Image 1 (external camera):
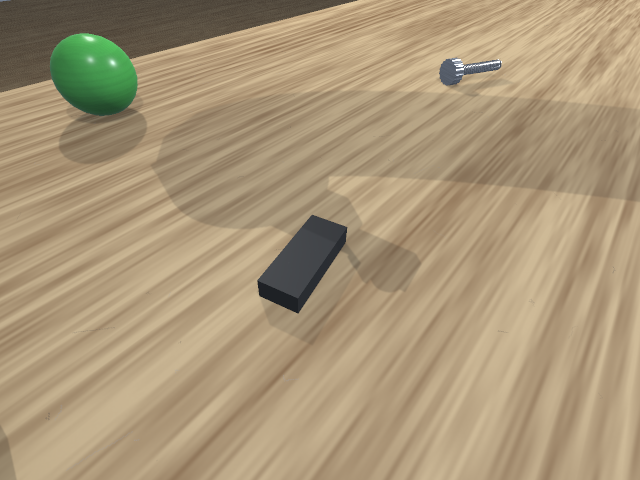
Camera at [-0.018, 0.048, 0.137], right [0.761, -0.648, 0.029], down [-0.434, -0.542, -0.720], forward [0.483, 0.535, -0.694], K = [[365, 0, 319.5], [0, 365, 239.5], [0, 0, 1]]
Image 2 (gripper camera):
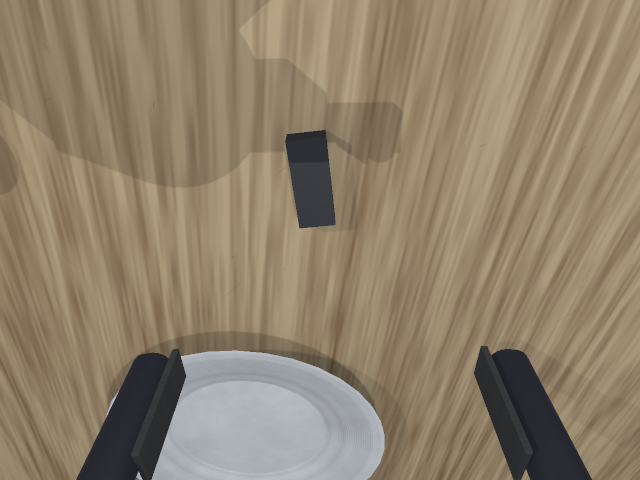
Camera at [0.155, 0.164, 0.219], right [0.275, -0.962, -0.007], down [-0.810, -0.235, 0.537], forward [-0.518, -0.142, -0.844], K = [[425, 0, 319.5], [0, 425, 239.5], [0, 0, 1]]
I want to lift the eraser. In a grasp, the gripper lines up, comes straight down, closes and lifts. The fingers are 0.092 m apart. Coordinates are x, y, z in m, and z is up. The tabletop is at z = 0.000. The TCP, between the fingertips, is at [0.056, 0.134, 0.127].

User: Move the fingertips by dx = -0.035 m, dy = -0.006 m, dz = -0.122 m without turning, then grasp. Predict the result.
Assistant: The fingers miss it, and close on air.

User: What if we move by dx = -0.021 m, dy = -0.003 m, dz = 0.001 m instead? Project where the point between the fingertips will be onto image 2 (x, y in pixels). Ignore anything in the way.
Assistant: [319, 406]

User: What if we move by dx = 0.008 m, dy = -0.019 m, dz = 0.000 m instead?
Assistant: [394, 356]
